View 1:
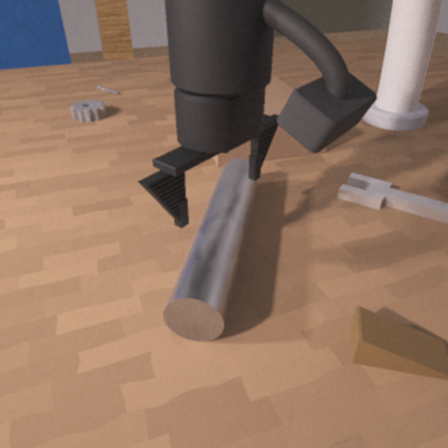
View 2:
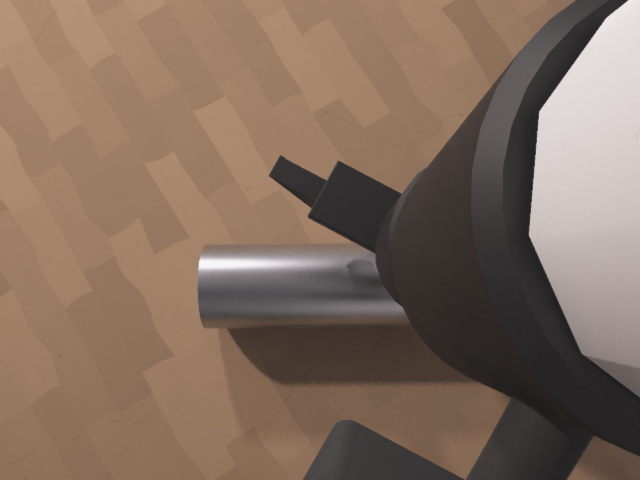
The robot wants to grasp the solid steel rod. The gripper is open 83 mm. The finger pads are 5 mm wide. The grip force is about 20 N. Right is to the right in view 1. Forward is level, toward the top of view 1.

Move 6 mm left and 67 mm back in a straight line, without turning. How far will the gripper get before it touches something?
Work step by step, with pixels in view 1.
Path of the gripper's tip: [221, 199] to [212, 251]
Height above the table: 47 mm to 47 mm
Nothing is in the way.
Answer: All the way
